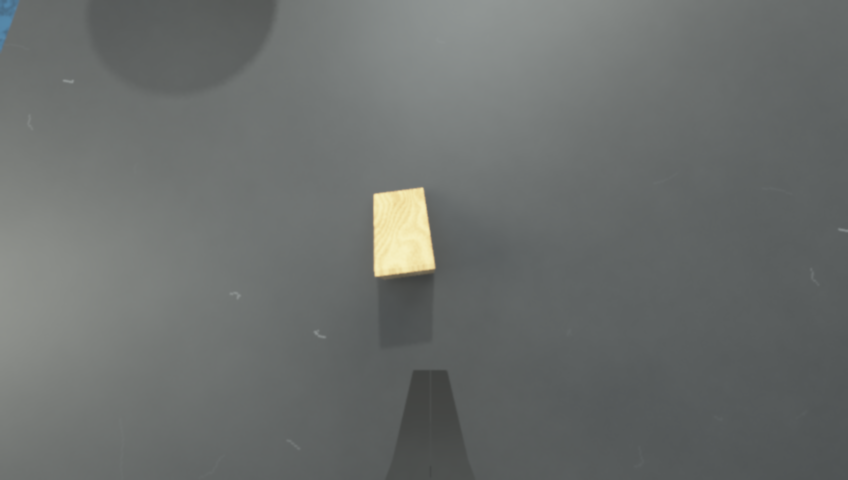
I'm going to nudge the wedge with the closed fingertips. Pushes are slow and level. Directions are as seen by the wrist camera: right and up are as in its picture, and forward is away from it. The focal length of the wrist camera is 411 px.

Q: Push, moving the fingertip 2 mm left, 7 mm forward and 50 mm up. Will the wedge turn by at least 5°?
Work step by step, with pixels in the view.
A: The push goes from [430, 376] to [424, 241].
In the view, it goes mostly up.
The center of mass is at [403, 242]. Projected to the push's height, it's at [401, 237].
The push's line passes right of the center of mass.
Pushing up, right of the center of mass, turns it counterclockwise.
Answer: Yes
